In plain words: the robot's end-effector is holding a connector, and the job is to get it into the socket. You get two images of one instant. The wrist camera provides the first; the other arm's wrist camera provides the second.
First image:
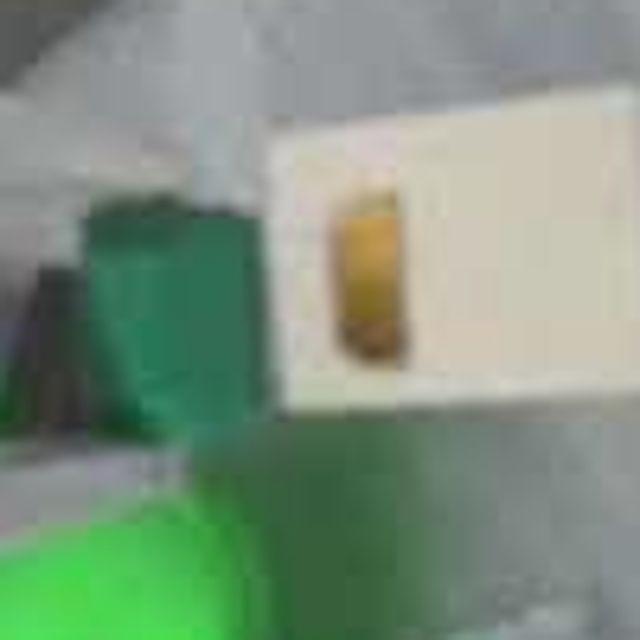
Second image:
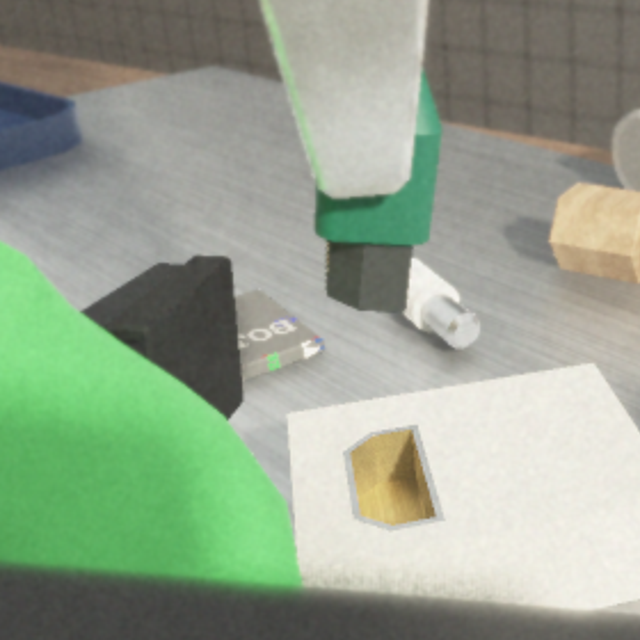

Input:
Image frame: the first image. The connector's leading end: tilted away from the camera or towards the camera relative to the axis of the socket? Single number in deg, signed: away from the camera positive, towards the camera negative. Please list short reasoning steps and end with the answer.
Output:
Leading end at (227, 310)
20 mm back along its center line: (154, 320)
If it were straight, that would be at (125, 309)
The difference has a component of 27.5 px towards the camera
At about 8.07 px/mm, that's 27.5 / 8.07 = 3.4 mm
Its rear end leans asin(3.4 / 20) = 10° that way, so its leading end points away from the camera
Answer: 10
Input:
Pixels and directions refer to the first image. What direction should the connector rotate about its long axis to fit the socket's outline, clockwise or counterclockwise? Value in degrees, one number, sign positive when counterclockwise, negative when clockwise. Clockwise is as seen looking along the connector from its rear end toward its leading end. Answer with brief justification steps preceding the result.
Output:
Across its leading end, its midline runs from (224, 216) to (229, 403)
Matched to the socket, that would run from (218, 217) to (236, 403)
So it's rolled about 4° clockwise
Answer: 4
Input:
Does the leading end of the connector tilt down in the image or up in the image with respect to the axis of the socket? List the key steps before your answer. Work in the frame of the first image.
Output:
Leading end at (227, 310)
20 mm back along its center line: (154, 320)
If it were straight, that would be at (125, 309)
The difference has a component of 10.1 px down in the image
At about 9.81 px/mm, that's 10.1 / 9.81 = 1.0 mm
Its rear end leans asin(1.0 / 20) = 3° that way, so its leading end points up in the image
Answer: up
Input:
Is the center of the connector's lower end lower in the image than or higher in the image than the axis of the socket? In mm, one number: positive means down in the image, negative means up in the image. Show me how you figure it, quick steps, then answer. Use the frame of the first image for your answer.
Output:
Leading end at (227, 310), socket at (367, 282)
Gap along the axis ≈ 35.0 mm
Pushed straight in, it lands at (362, 311)
Its miss has a component of 29.2 px down in the image
Scale that way ≈ 7.46 px/mm
Offset = 29.2 / 7.46 = 3.9 mm
Answer: 3.9
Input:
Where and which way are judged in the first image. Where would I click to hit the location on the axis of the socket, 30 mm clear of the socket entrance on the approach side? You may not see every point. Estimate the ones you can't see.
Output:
(254, 277)
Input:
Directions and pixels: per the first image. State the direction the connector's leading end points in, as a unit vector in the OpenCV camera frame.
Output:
[0.39, -0.06, 0.92]
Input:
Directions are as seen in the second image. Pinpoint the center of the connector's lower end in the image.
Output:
(363, 270)
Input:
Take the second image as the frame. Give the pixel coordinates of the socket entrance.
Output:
(389, 476)
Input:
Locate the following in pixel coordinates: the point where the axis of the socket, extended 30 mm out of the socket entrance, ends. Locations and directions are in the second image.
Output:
(371, 291)
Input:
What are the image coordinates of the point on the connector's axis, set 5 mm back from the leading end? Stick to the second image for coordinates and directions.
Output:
(366, 235)
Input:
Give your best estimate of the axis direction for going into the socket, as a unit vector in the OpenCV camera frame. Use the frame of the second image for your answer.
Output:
[0.03, 0.92, 0.38]
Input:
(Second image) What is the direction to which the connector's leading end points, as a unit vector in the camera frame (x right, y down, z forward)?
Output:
[-0.15, 0.90, 0.40]
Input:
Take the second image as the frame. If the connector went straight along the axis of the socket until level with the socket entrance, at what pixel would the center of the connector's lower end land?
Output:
(386, 493)
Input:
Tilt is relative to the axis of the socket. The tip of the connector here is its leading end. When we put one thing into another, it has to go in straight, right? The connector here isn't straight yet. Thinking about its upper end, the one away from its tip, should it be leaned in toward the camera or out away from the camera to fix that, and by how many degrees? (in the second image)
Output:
Out away from the camera, 3 degrees.
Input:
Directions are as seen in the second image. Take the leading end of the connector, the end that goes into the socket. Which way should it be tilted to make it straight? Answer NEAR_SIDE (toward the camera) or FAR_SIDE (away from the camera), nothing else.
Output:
NEAR_SIDE
